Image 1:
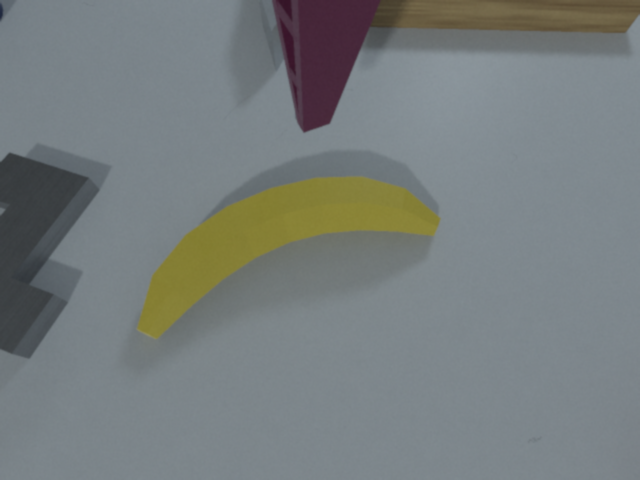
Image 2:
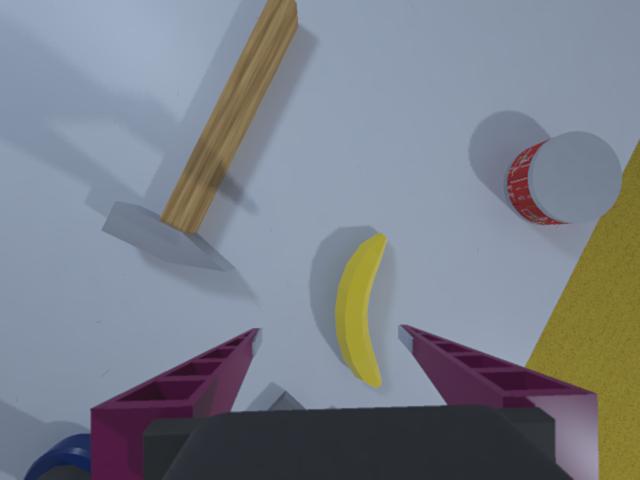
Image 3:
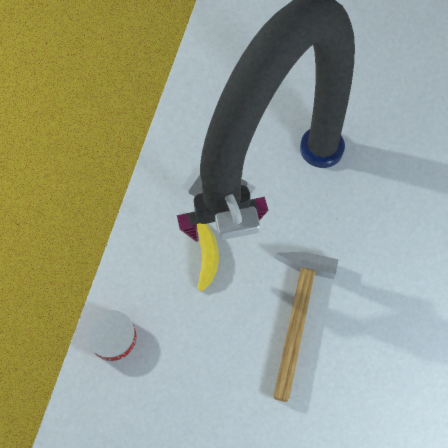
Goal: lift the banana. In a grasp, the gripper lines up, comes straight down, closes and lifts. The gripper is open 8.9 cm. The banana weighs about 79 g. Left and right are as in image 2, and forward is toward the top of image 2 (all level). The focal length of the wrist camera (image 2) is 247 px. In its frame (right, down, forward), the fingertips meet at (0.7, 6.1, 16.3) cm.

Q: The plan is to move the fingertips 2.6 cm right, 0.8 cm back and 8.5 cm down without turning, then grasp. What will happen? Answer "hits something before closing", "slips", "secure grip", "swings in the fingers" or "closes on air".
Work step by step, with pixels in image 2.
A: Open fingertips: (306, 309) and (394, 307)
Their height above the table: 1.0 cm
Way in: clear.
The fingers overlap it by 1.8 cm from their tips.
Width at the pads: 3.2 cm
Once gripped, the pads press on it about 5° from head-on.
Weight: about 79 g
Center of mass: (358, 311), 0.7 cm horizontally from the middle of where it's gripped
The pads can hold that.
Answer: secure grip

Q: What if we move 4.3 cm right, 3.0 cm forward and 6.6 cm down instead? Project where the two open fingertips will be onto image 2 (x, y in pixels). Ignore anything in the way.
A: (323, 274) and (418, 272)

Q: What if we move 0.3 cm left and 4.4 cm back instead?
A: (258, 401) and (393, 397)
